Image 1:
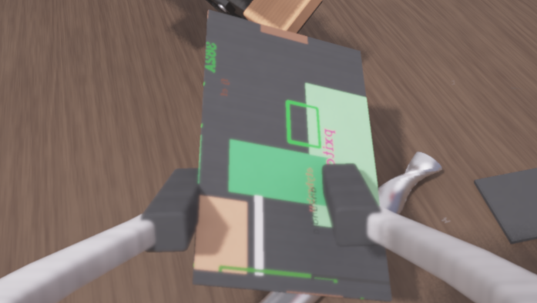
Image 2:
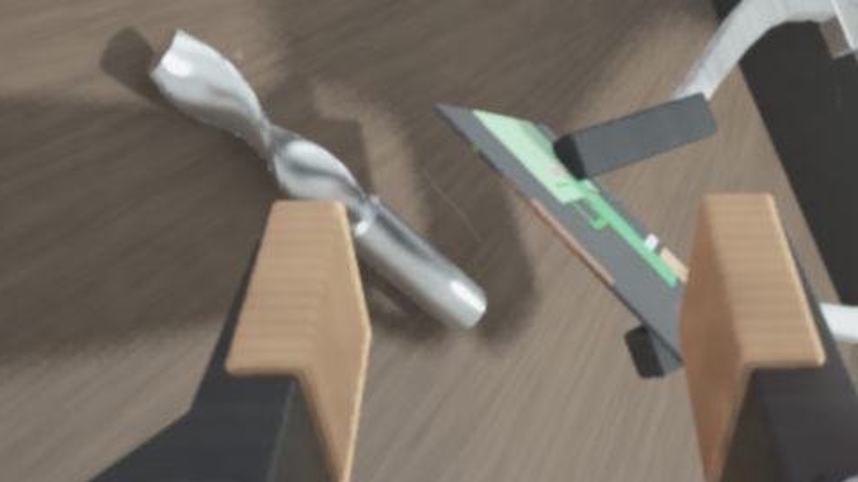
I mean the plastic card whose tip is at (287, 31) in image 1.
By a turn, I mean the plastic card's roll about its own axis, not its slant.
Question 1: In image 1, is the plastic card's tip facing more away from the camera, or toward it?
away

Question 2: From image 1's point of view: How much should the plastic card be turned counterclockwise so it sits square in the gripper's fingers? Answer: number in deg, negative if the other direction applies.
24.0

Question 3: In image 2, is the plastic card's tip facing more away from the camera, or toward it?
toward
